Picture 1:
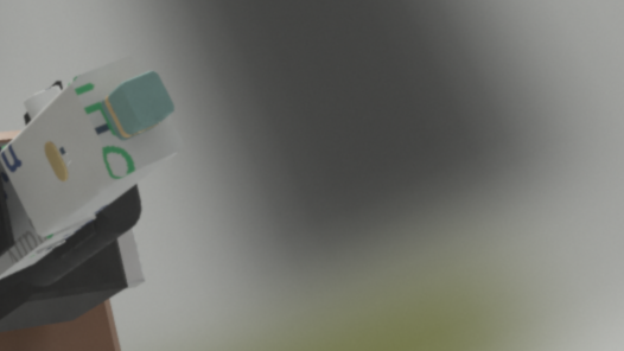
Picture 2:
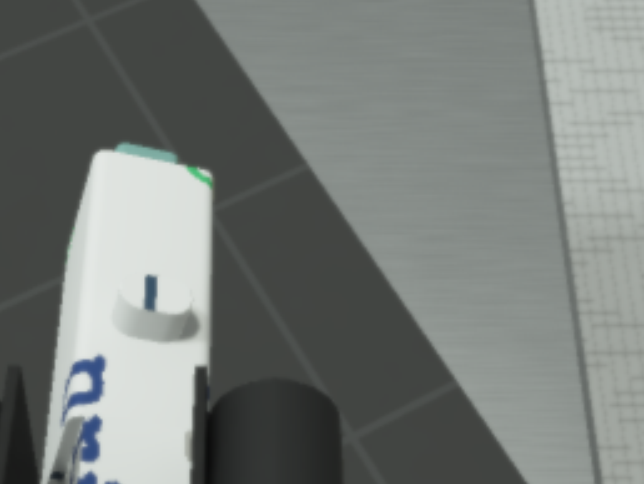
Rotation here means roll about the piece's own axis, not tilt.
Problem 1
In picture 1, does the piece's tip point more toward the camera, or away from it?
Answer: Toward
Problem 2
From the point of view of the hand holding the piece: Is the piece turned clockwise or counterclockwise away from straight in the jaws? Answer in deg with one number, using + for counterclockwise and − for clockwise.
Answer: -16
